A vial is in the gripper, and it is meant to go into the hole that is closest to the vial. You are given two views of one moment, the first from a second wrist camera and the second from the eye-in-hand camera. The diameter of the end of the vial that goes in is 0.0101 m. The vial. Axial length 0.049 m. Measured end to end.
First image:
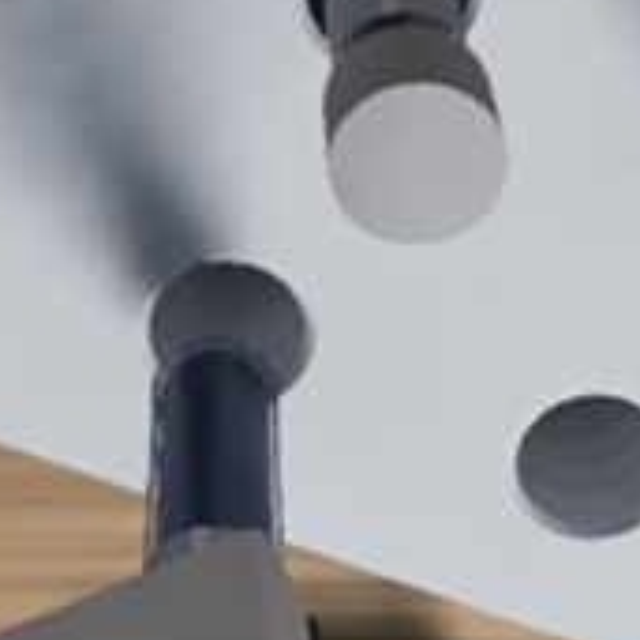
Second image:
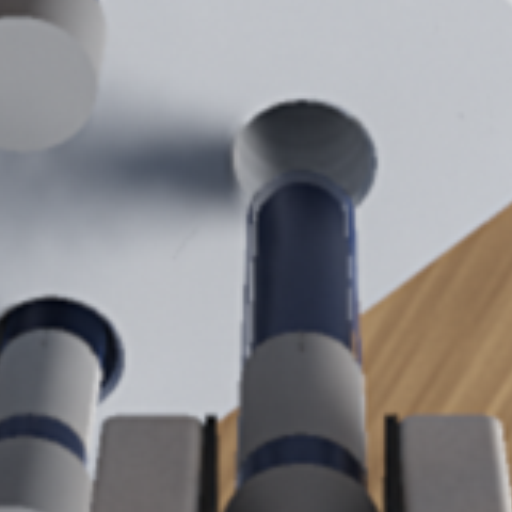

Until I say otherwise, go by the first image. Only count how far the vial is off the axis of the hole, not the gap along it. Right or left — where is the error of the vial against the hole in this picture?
Left

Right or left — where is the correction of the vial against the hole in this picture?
Right
